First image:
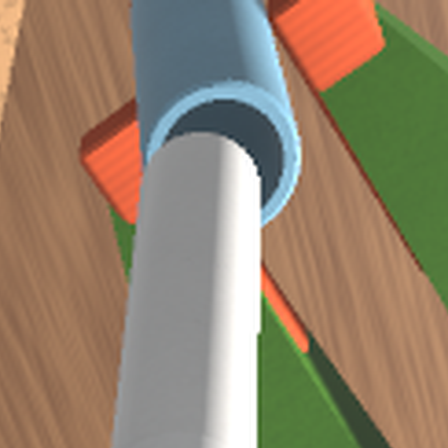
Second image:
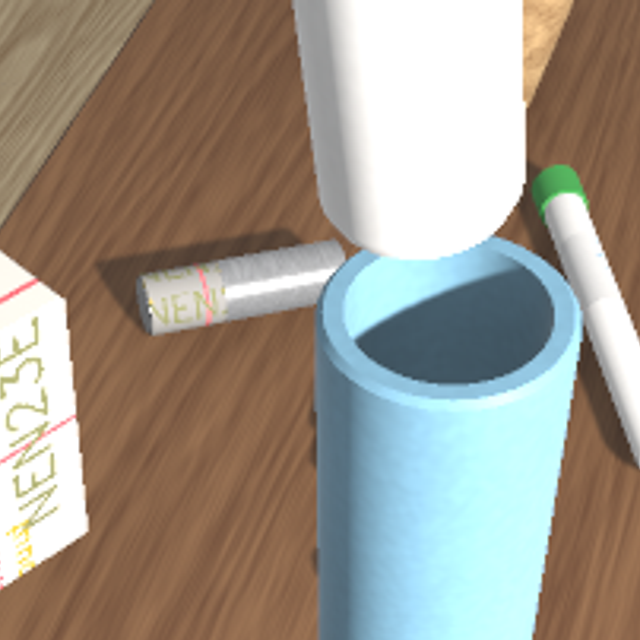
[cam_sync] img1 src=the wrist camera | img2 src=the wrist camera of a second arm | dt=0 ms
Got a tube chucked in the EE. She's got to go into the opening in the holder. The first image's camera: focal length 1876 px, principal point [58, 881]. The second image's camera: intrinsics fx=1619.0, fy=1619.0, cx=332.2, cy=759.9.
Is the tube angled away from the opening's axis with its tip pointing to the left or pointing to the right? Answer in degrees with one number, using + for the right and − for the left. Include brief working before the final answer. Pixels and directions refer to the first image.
Tip at [200, 185]
30 mm back along its center line: [189, 358]
If it were straight, that would be at [219, 330]
The difference has a component of 34.5 px to the left
At about 13.16 px/mm, that's 34.5 / 13.16 = 2.6 mm
Its tail end leans asin(2.6 / 30) = 5° that way, so its tip points to the right
Answer: +5
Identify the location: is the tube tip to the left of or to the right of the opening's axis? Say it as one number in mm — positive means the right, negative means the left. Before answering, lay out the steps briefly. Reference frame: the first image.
Tip at [200, 185], opening at [221, 163]
Gap along the axis ≈ 6.1 mm
Pushed straight in, it lands at [196, 161]
Its miss has a component of 24.1 px to the left
Scale that way ≈ 11.13 px/mm
Offset = 24.1 / 11.13 = 2.2 mm
Answer: -2.2
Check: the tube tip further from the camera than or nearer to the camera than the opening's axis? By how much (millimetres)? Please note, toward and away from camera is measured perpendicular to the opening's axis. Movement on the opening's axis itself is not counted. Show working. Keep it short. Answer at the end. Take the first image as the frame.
The first image: tip at [200, 185], opening at [221, 163]
The second image: tip at [421, 197], opening at [448, 311]
Let g be the gap along the axis, d the offset away from the first image's camera, and s the offset to the right in the first image
s ≈ -2.2 mm
In the first image it looks 1.4 mm out along the axis: 0.34 g + 0.94 d + 0.02 s = 1.4
In the second image it looks 5.5 mm out along the axis: 0.76 g - 0.61 d - 0.21 s = 5.5
Solving: g = 6.1 mm, d = -0.7 mm
Answer: nearer, 0.7 mm
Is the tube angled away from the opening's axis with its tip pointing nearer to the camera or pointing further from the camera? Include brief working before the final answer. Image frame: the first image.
Tip at [200, 185]
30 mm back along its center line: [189, 358]
If it were straight, that would be at [219, 330]
The difference has a component of 22.5 px further from the camera
At about 12.27 px/mm, that's 22.5 / 12.27 = 1.8 mm
Its tail end leans asin(1.8 / 30) = 3° that way, so its tip points nearer to the camera
Answer: nearer
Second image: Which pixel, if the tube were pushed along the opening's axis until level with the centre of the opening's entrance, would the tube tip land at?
[416, 292]
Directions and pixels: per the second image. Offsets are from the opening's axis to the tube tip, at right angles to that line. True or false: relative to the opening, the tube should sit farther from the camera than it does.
False
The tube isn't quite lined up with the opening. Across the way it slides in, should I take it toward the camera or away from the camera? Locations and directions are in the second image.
toward
